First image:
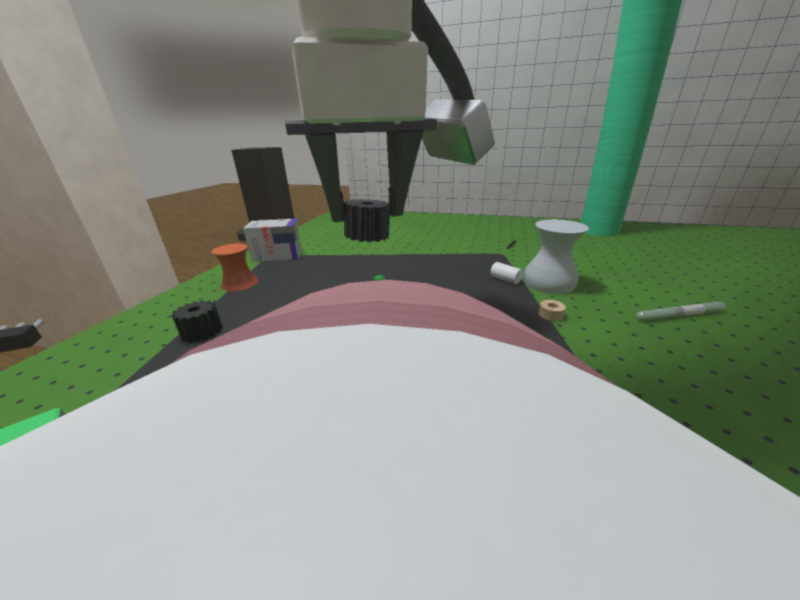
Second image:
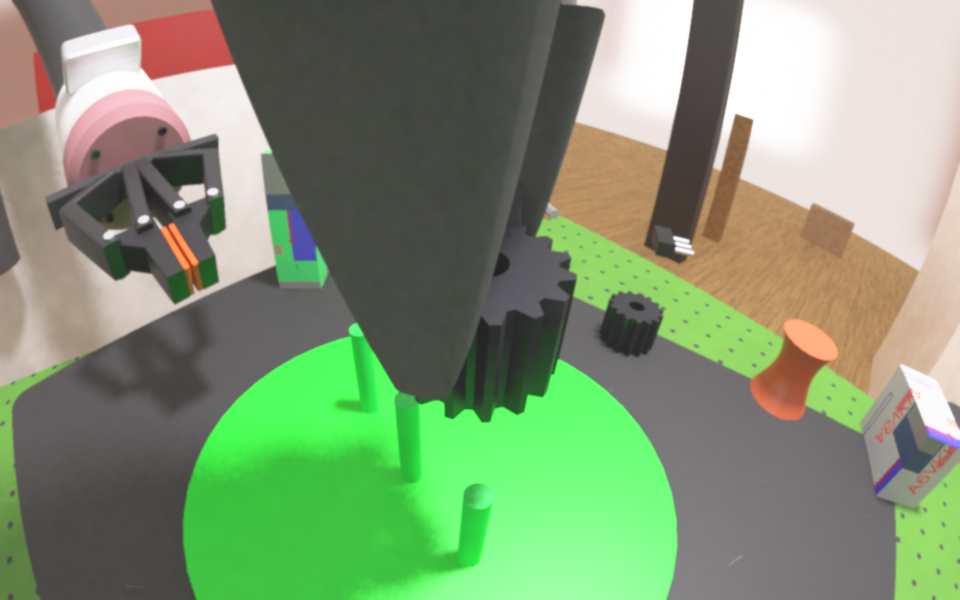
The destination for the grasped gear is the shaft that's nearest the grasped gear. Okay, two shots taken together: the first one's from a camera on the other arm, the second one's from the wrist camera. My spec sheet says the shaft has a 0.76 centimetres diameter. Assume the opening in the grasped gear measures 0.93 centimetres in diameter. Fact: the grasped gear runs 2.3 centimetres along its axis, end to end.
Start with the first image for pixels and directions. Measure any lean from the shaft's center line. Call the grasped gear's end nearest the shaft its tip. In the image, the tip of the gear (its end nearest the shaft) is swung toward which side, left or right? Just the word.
left
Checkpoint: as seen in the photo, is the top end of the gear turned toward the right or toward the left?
right
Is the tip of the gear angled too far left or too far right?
Too far left
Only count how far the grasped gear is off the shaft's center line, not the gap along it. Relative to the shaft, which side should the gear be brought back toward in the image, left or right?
Right
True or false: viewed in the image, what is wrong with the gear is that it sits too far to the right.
False
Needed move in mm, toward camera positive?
-8 mm
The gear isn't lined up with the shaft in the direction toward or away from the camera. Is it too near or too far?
Too near
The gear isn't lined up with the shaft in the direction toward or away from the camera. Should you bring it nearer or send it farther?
Farther
